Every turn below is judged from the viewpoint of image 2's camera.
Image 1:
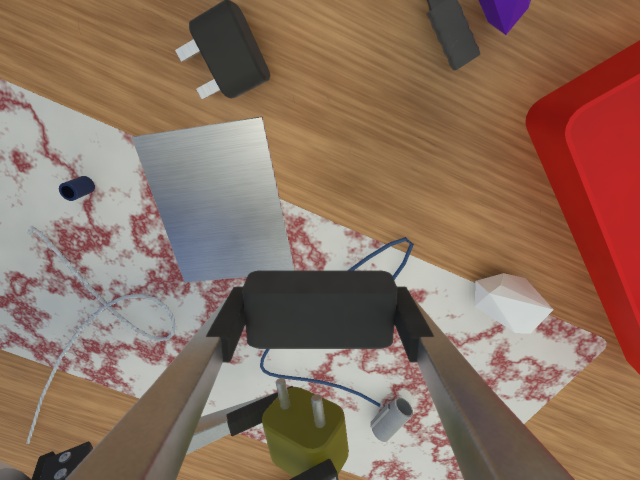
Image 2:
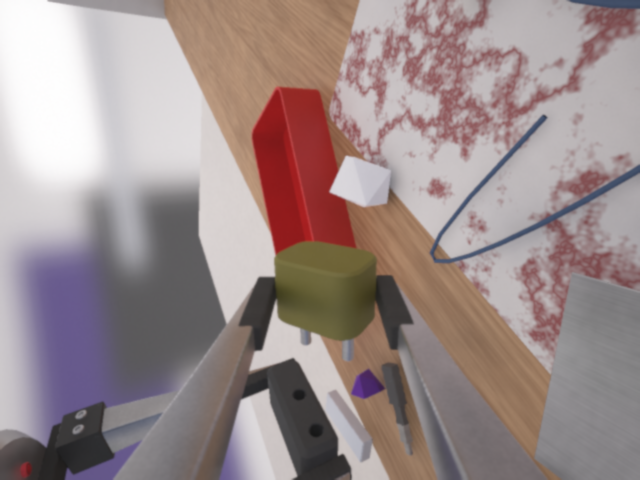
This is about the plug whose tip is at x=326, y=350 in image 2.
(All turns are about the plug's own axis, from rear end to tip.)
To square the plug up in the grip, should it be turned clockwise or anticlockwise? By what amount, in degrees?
anticlockwise, 31°

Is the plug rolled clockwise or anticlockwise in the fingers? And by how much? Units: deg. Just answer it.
clockwise, 31°

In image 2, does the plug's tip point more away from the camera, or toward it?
away

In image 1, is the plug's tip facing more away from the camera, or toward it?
toward
